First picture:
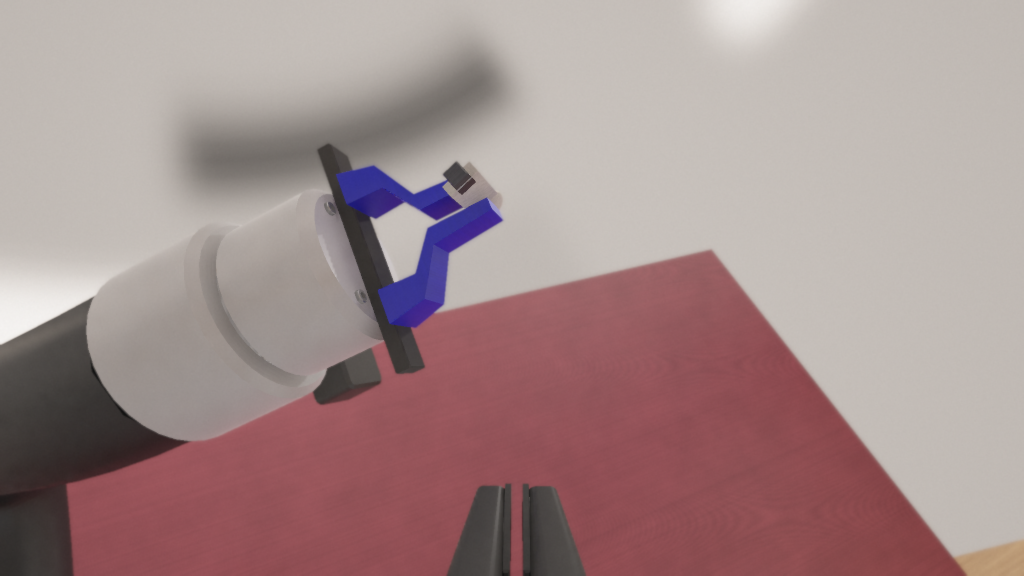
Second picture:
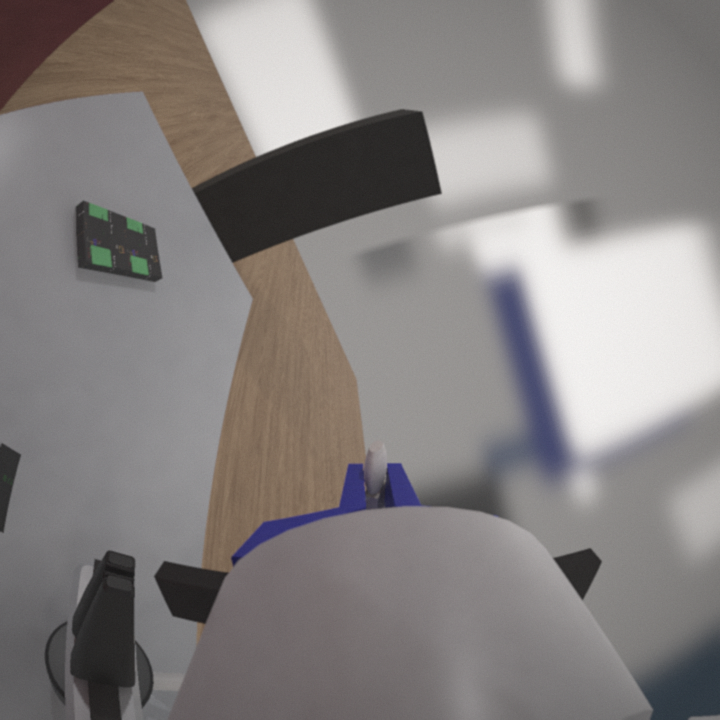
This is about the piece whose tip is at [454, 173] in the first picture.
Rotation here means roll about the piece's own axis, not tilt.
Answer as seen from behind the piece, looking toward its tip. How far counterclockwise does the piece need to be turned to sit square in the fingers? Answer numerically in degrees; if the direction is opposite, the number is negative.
17.5
